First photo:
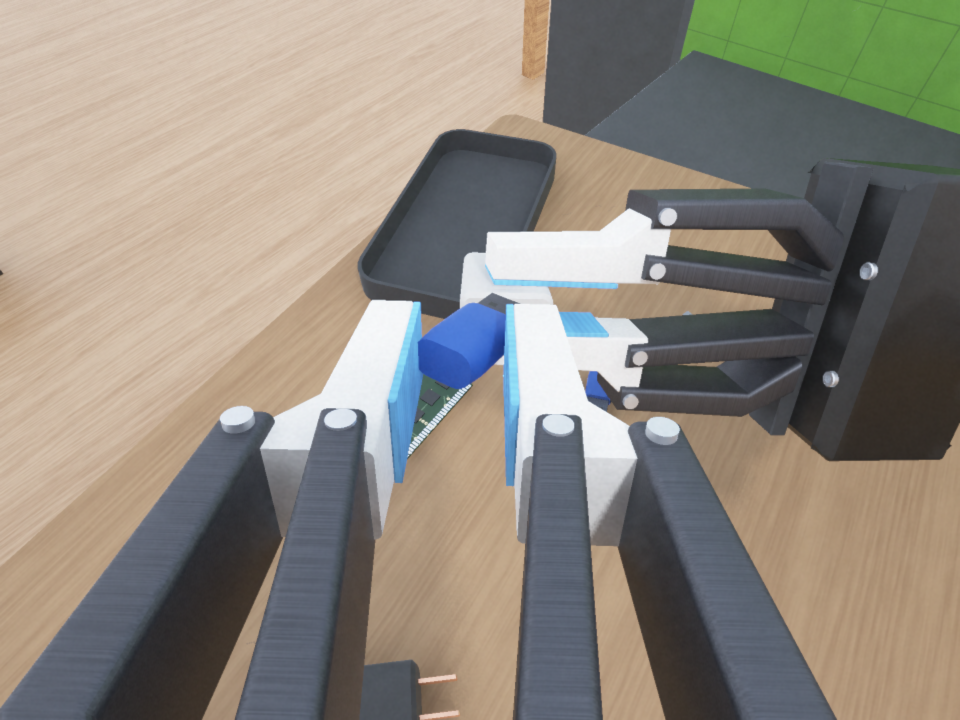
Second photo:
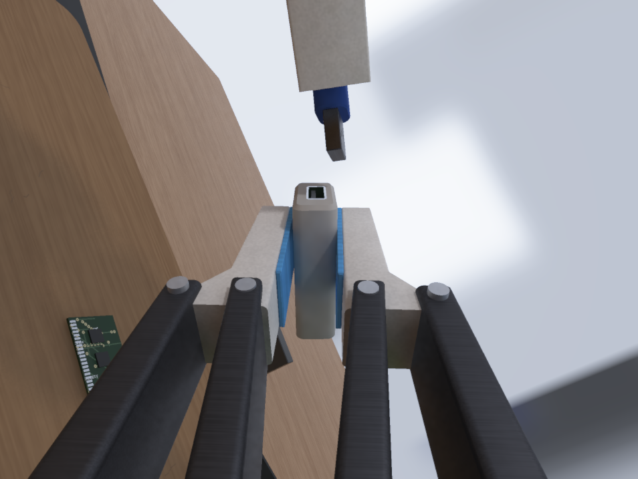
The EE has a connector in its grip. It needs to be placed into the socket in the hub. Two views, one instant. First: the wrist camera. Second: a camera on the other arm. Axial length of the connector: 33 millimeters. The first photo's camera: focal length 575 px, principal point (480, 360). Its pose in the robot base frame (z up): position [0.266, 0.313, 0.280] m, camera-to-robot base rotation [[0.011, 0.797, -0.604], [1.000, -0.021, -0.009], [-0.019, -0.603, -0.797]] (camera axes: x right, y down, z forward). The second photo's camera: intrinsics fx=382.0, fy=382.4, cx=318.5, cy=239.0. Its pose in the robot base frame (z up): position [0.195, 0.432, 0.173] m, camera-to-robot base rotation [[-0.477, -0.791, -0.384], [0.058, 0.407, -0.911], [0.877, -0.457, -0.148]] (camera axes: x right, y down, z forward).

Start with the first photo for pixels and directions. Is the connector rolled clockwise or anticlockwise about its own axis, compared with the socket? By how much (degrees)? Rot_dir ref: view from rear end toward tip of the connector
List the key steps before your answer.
Across its tip, its midline runs from (490, 299) to (532, 316)
Matched to the socket, that would run from (490, 303) to (533, 312)
So it's rolled about 10° clockwise
Answer: clockwise, 10 degrees

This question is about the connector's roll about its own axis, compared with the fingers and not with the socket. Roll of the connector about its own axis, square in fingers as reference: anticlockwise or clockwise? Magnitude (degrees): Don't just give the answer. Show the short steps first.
Across its tip, its midline runs from (490, 299) to (532, 316)
Square in the fingers, that would run from (490, 302) to (533, 312)
So it's rolled about 9° clockwise
Answer: clockwise, 9 degrees

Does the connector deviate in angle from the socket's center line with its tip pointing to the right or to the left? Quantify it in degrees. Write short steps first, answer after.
Tip at (511, 307)
30 mm back along its center line: (449, 358)
If it were straight, that would be at (518, 356)
The difference has a component of 69.7 px to the left
At about 4.8 px/mm, that's 69.7 / 4.8 = 14.5 mm
Its rear end leans asin(14.5 / 30) = 29° that way, so its tip points to the right
Answer: right, 29 degrees

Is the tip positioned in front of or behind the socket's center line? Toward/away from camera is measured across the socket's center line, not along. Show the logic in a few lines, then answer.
The first photo: tip at (511, 307), socket at (506, 315)
The second photo: tip at (336, 155), socket at (316, 192)
Let g be the gap along the axis, d the offset away from the first photo's camera, and s the offset to the right in the first photo
s ≈ 1.6 mm
In the first photo it looks -1.6 mm out along the axis: 0.34 g + 0.94 d - 0.01 s = -1.6
In the second photo it looks 10.7 mm out along the axis: 0.96 g - 0.05 d - 0.29 s = 10.7
Solving: g = 11.3 mm, d = -5.8 mm
Answer: in front
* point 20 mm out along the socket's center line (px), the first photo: (509, 343)
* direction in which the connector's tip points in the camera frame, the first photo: [0.48, -0.42, 0.77]
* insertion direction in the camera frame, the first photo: [0.00, -0.41, 0.91]
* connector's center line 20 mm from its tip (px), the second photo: (330, 90)
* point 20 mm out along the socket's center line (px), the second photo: (316, 125)
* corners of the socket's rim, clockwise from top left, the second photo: (308, 186), (323, 186), (324, 198), (308, 198)
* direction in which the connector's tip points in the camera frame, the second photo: [0.09, 0.99, -0.08]
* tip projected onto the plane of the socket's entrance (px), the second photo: (336, 193)
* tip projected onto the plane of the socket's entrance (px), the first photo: (509, 293)
